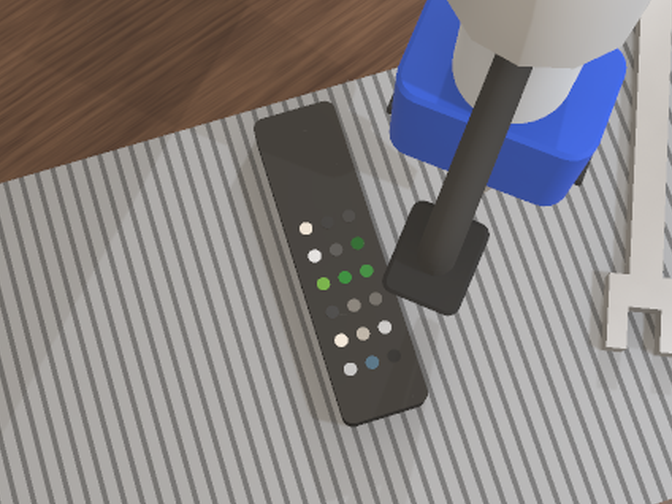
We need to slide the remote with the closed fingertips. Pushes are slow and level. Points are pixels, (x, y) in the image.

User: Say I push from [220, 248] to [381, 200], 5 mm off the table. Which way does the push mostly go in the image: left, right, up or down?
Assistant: right

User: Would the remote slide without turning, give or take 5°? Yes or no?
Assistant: No
